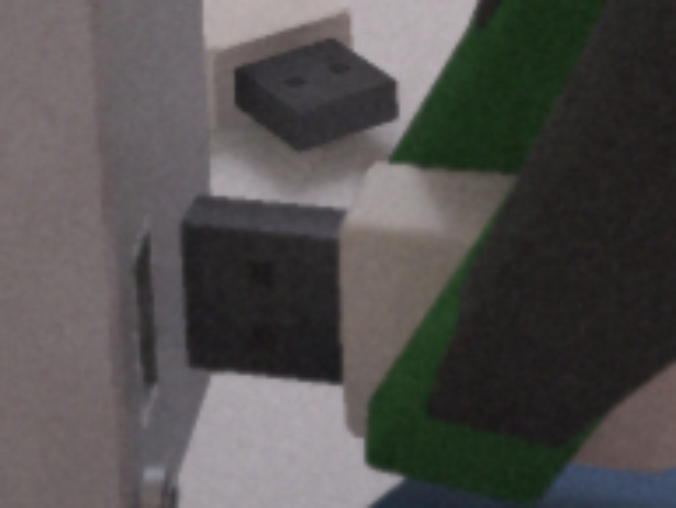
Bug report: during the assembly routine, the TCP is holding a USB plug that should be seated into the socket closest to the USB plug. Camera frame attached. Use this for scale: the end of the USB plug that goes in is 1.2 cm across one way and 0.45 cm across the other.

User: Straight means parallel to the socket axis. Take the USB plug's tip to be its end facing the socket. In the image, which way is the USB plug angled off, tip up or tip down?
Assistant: Tip up
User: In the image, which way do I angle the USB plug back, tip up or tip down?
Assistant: Tip down
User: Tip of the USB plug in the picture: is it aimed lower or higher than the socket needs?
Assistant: higher
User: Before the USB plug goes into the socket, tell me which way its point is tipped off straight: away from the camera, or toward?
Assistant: Away
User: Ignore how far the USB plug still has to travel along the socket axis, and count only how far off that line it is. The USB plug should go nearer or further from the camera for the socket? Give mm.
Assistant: Nearer, 3.9 mm.
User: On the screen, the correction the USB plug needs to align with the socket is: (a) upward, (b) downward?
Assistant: (b) downward
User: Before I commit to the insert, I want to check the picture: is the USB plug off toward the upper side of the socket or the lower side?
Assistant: It's off toward the upper side in the picture.
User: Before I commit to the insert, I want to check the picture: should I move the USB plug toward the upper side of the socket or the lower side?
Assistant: Move it toward the lower side in the picture.
